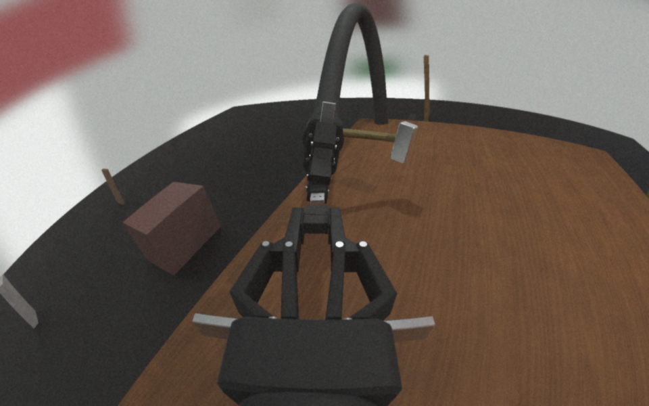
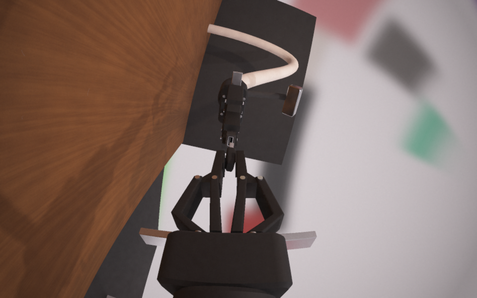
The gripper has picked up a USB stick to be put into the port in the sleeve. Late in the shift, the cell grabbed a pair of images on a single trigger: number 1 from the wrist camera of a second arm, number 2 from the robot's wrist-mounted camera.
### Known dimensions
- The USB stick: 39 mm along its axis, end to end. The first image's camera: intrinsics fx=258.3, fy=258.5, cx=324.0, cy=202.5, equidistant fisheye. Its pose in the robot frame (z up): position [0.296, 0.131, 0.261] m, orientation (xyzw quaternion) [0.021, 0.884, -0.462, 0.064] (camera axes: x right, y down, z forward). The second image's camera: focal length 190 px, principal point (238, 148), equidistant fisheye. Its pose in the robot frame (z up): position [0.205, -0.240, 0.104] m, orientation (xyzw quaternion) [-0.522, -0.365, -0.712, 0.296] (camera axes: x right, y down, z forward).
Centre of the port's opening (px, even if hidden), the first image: (317, 210)
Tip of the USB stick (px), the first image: (317, 202)
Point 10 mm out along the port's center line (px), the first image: (317, 204)
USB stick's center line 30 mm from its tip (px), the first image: (318, 185)
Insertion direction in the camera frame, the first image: [-0.03, 0.54, -0.84]
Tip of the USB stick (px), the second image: (230, 146)
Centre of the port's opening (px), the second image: (230, 141)
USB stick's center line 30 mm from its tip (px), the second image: (230, 162)
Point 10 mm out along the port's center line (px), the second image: (230, 145)
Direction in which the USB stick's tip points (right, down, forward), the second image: [0.00, -0.55, 0.84]
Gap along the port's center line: 11.1 mm
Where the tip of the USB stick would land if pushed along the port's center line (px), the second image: (231, 141)
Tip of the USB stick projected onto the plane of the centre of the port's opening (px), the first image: (316, 209)
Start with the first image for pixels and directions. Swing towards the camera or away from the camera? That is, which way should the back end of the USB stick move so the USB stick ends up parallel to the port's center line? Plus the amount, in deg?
0°
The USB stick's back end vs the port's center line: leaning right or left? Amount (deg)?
0°
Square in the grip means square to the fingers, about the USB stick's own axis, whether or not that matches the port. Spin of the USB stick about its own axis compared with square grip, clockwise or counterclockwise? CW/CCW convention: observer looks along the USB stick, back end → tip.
Clockwise
